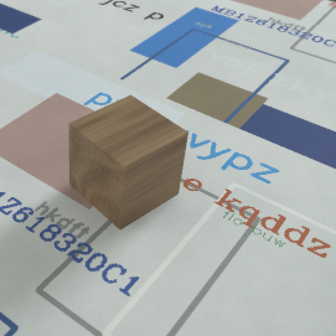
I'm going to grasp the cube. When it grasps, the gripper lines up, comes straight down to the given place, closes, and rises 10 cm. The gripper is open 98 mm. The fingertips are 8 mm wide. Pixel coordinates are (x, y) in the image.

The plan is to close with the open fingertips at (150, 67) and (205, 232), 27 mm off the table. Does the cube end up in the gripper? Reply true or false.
false
